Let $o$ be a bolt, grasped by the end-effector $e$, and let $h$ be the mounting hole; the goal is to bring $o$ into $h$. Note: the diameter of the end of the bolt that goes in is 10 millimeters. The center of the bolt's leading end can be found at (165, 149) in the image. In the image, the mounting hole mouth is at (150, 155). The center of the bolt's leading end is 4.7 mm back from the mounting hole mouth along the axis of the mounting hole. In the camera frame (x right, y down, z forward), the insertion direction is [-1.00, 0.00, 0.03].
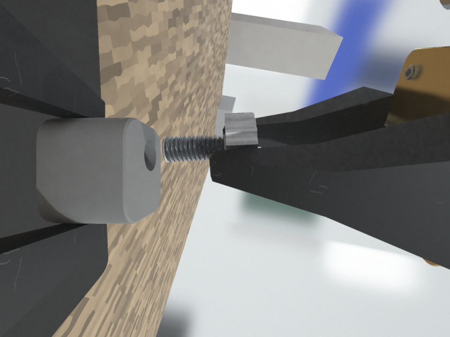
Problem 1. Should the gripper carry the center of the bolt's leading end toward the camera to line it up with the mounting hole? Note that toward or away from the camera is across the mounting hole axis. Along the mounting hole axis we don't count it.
yes
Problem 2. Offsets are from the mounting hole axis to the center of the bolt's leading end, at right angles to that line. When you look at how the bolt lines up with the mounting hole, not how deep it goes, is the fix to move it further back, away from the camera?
No
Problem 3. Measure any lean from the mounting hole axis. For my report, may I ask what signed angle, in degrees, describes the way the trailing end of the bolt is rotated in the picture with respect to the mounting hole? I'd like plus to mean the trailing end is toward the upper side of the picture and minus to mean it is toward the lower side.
+3°
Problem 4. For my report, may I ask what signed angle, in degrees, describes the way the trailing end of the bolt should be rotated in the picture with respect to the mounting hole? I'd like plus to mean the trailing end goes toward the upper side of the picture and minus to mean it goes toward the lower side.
-3°
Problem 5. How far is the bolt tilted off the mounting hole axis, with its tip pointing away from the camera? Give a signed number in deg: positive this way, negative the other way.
0
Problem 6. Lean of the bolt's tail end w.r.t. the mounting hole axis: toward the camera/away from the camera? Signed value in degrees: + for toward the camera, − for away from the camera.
0
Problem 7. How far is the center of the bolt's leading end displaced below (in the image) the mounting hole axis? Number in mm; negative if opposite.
-2.1
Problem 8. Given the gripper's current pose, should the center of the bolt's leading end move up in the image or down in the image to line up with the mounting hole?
down
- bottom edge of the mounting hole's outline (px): (151, 170)
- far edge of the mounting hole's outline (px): (156, 155)
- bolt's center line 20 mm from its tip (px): (219, 147)
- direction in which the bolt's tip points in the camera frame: [-1.00, 0.04, 0.02]
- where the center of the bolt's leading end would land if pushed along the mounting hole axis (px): (153, 149)
